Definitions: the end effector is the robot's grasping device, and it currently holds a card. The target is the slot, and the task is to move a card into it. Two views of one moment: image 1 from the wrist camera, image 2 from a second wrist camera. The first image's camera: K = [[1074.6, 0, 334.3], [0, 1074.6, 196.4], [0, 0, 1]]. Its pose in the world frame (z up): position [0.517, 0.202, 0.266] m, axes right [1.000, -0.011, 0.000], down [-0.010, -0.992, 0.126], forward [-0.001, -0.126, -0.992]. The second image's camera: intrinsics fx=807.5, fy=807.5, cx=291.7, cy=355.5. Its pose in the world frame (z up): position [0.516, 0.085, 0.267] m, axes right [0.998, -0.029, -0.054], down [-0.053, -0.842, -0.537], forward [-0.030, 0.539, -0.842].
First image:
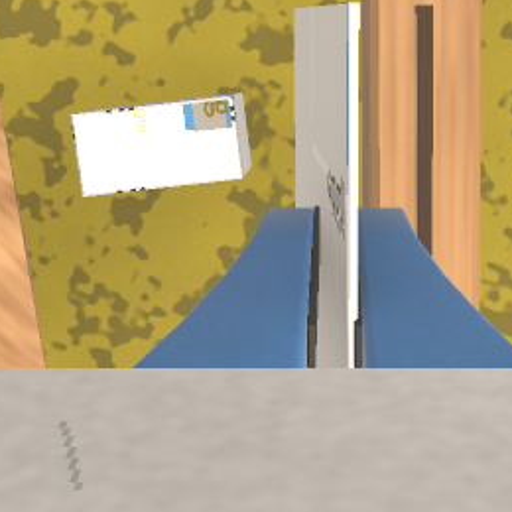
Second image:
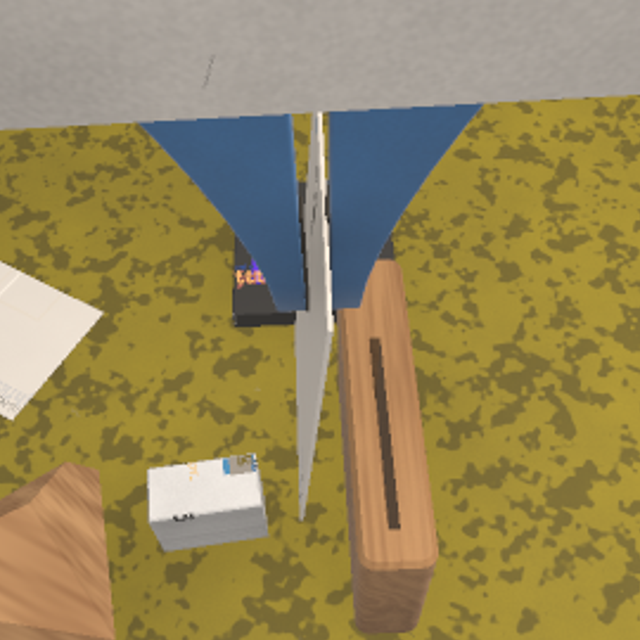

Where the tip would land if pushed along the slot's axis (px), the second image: x=299, y=429
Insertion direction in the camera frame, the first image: [0.00, -0.13, 0.99]
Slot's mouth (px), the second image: x=383, y=427
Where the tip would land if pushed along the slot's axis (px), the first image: x=298, y=166
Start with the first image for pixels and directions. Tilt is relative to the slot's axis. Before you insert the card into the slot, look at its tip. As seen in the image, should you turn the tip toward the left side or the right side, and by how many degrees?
The right side, 5 degrees
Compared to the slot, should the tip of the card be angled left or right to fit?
Right.
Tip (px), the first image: x=297, y=169
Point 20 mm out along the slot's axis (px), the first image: x=434, y=179
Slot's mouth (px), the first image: x=423, y=167
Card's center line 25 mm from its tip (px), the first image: x=307, y=193
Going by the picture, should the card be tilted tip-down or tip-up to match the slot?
tip-down
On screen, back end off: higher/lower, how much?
Lower, 2°
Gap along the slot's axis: 6 mm
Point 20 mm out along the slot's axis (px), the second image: x=387, y=388
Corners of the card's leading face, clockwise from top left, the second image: x=295, y=334, x=298, y=334, x=303, y=514, x=299, y=514
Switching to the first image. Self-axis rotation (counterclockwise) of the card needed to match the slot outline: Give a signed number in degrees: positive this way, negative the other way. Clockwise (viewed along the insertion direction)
1
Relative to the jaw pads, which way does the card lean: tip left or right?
Left
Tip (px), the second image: x=298, y=418
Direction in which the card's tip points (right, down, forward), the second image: [-0.04, 0.50, 0.86]
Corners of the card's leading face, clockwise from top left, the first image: x=294, y=17, x=299, y=17, x=300, y=315, x=295, y=315
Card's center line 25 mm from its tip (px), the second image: x=304, y=371
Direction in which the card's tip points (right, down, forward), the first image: [-0.09, -0.17, 0.98]
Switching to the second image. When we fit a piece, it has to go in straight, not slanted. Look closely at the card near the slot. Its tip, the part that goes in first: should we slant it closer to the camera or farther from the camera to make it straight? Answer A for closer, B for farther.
A
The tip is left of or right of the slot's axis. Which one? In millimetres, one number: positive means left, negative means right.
22
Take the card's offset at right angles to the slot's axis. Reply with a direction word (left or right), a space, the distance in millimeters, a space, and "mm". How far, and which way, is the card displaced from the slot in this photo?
left 22 mm
